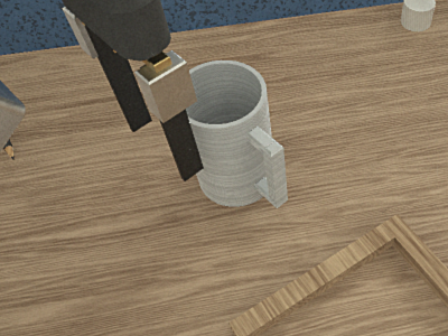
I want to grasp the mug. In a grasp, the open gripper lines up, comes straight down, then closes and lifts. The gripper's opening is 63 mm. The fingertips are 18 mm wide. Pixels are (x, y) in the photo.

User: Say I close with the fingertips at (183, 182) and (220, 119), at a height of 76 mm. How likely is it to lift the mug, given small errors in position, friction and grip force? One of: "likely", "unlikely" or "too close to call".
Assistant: likely
